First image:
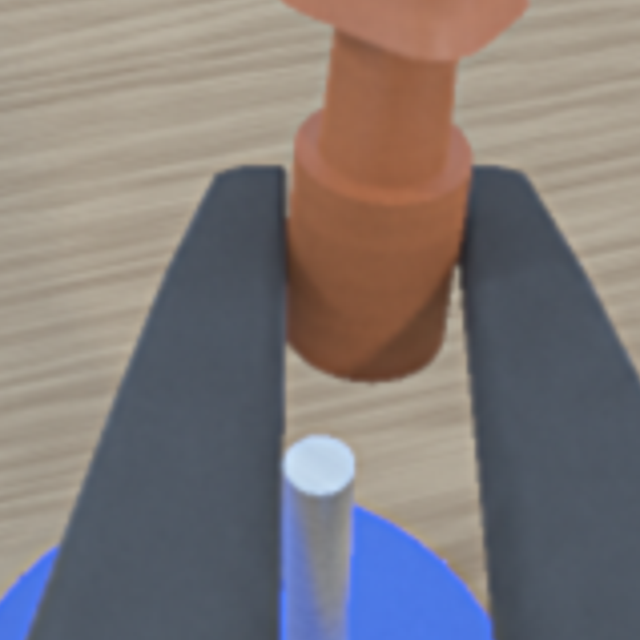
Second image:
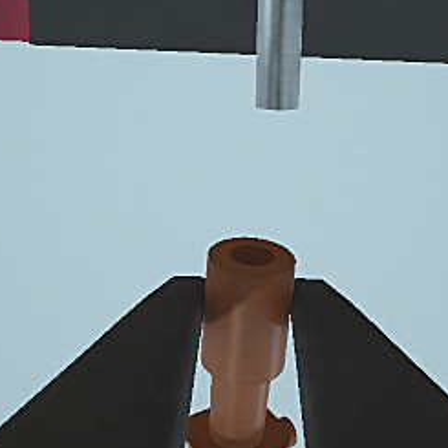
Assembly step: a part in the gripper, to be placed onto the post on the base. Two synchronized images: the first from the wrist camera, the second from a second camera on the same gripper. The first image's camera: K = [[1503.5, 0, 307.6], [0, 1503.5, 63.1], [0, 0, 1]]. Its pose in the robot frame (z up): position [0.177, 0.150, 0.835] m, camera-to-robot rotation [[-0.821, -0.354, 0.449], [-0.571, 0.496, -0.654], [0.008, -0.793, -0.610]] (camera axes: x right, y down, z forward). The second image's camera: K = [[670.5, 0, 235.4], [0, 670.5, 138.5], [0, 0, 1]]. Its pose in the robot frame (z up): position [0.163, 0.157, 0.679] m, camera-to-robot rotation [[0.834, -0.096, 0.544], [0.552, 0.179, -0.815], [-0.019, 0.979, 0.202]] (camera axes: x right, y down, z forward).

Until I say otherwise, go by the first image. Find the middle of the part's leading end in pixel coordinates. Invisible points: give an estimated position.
(363,325)

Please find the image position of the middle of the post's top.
(319,464)

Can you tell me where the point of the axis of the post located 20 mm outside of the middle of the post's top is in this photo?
(322,342)

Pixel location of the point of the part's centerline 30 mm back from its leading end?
(392,71)

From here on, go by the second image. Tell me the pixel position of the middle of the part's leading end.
(251,255)

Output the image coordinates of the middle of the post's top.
(277,106)

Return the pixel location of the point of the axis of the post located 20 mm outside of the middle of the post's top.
(273,213)

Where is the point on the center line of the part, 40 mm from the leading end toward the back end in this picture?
(235,439)

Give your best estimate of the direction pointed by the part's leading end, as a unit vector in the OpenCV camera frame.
[0.07, -0.96, -0.27]

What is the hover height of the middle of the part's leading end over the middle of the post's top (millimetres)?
26.7 mm

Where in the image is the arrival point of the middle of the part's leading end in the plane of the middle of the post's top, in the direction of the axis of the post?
(255,109)

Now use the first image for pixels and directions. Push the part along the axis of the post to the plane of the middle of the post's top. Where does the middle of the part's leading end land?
(355,494)

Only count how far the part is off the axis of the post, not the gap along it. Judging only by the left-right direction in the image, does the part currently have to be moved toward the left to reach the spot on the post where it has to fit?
Yes

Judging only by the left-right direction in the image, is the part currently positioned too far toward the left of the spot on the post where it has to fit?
No

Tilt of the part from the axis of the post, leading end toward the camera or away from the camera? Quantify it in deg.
toward, 4 deg

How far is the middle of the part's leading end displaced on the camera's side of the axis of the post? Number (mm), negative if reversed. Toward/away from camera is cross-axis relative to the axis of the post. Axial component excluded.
3.7

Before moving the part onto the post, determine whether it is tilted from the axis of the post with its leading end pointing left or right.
left

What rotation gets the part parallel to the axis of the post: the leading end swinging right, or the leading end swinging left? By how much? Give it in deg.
right, 3 deg
